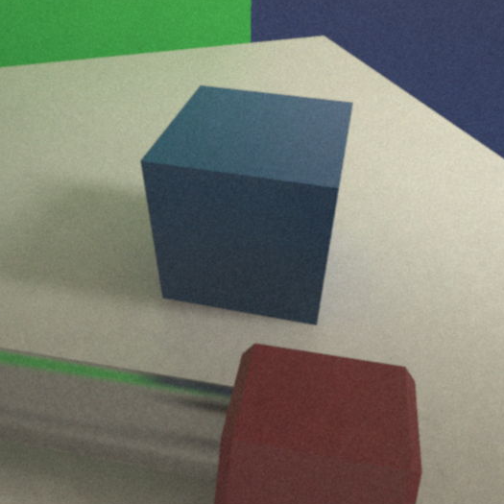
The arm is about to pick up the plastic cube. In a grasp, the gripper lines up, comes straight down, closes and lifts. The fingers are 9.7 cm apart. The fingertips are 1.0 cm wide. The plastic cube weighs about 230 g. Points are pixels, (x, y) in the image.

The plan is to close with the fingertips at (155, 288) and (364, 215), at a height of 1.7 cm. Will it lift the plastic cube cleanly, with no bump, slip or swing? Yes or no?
No
